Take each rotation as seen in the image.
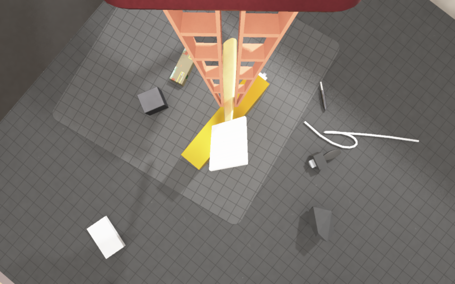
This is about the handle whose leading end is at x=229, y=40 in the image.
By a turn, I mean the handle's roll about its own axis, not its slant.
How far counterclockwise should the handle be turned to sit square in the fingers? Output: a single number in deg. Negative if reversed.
-28.6
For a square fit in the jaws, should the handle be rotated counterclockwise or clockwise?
clockwise
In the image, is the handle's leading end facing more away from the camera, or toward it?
away
